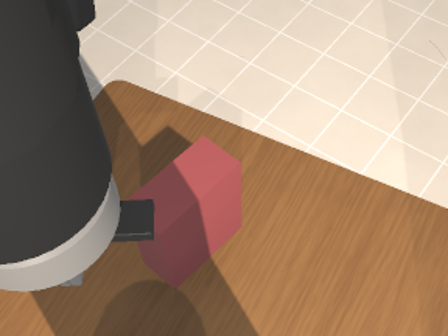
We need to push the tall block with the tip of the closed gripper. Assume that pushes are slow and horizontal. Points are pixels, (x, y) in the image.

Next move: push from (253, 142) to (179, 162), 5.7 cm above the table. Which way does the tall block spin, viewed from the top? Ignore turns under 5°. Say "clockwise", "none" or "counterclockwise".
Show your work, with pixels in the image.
In the image, it goes mostly left.
The center of mass is at (188, 216). Projected to the push's height, it's at (185, 199).
The push's line passes above the center of mass.
Pushing left, above the center of mass, turns it counterclockwise.
Answer: counterclockwise
